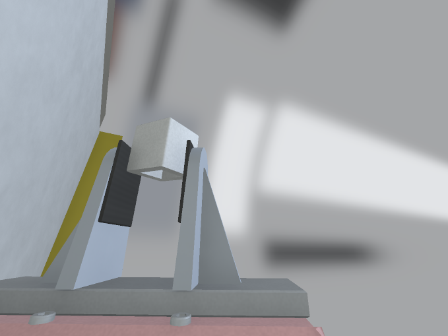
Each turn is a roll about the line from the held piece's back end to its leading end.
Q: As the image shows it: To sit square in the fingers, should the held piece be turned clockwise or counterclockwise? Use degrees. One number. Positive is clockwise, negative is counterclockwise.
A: 26

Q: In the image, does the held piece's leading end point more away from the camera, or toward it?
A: away

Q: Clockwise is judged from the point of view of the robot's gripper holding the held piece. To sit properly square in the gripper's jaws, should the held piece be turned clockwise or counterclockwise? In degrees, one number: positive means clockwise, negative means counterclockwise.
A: 26

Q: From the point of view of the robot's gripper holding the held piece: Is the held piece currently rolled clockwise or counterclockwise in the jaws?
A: counterclockwise

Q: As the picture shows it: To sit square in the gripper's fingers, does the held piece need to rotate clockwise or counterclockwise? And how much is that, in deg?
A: clockwise, 26°
